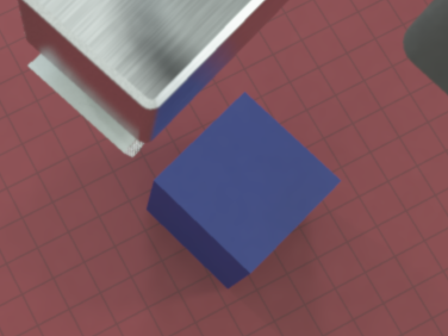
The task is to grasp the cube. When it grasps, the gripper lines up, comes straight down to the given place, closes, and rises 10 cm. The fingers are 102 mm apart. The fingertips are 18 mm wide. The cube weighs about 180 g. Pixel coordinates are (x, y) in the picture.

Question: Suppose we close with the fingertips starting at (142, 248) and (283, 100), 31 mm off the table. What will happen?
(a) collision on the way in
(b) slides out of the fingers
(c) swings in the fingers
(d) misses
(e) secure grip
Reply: e
